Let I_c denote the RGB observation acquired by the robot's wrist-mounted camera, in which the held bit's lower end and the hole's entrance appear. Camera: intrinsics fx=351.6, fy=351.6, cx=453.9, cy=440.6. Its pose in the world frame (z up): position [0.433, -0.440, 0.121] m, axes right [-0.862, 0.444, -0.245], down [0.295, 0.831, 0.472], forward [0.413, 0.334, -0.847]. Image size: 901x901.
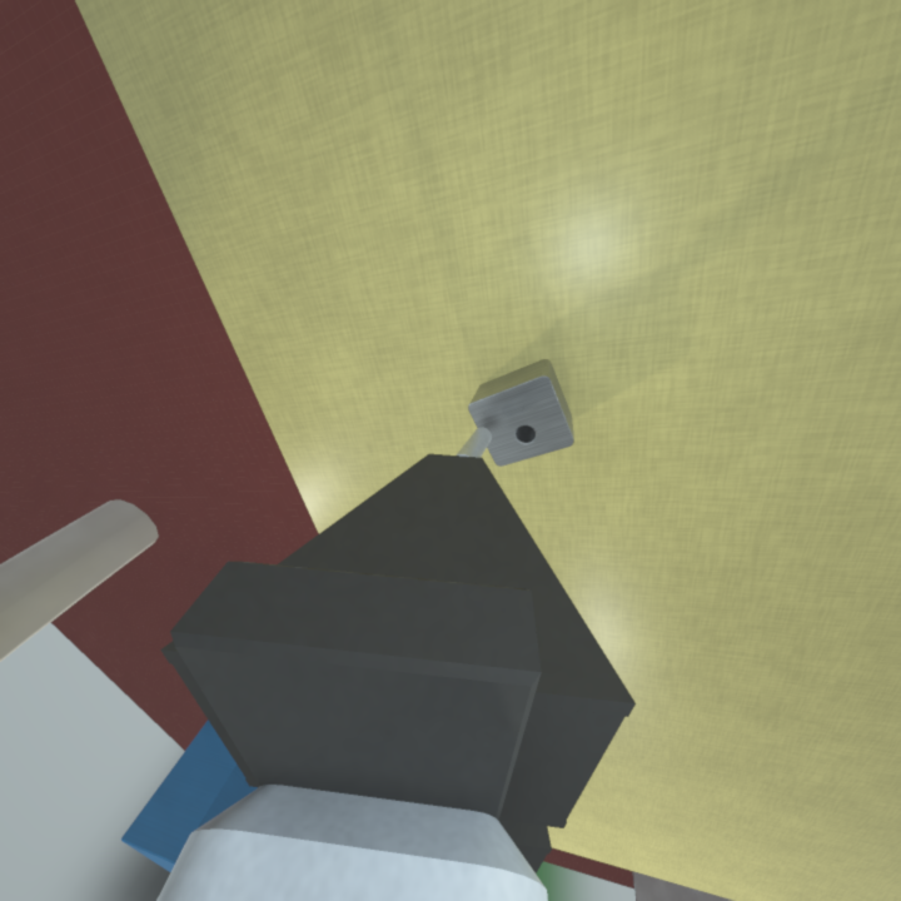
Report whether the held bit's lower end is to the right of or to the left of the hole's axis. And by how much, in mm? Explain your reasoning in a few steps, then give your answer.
Leading end at (483, 435), hole at (525, 434)
Gap along the axis ≈ 6.8 mm
Pushed straight in, it lands at (485, 429)
Its miss has a component of 40.2 px to the left
Scale that way ≈ 2.14 px/mm
Offset = 40.2 / 2.14 = 18.8 mm
Final answer: left, 18.8 mm
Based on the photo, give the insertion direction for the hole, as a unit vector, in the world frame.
[0.00, 0.00, -1.00]
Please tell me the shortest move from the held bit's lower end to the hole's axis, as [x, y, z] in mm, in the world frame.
[-16.5, 9.3, 0.0]
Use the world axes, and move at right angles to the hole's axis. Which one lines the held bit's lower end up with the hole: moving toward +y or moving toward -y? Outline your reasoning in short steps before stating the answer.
Move to the right ≈ 18.7 mm, along [-0.80, 0.60, 0.00]
Move further from the camera ≈ -2.4 mm, along [0.60, 0.80, 0.00]
y: 18.7 × 0.6 + -2.4 × 0.8 = 9.3 mm
Final answer: +y
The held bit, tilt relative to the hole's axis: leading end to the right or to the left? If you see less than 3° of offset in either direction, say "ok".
right
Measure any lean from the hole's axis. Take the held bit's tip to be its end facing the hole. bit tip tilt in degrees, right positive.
4
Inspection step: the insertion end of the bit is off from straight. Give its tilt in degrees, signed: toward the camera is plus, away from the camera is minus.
-8°
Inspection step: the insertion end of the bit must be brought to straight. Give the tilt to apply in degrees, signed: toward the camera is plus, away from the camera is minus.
8°
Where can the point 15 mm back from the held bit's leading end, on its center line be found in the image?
(475, 447)
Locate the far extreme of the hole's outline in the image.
(523, 443)
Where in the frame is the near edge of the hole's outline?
(528, 426)
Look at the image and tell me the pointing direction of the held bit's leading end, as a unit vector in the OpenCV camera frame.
[0.30, -0.34, 0.89]
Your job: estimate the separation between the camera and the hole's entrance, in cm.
16.7 cm
